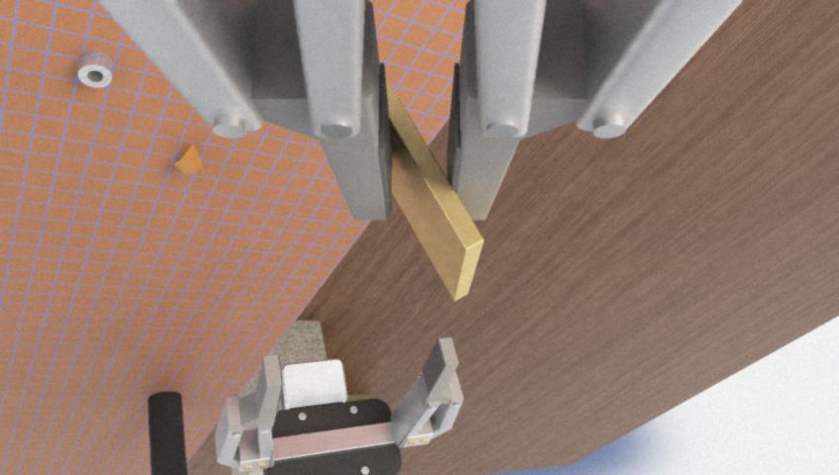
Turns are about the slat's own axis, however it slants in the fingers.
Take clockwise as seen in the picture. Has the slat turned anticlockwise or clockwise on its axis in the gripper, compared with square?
Anticlockwise
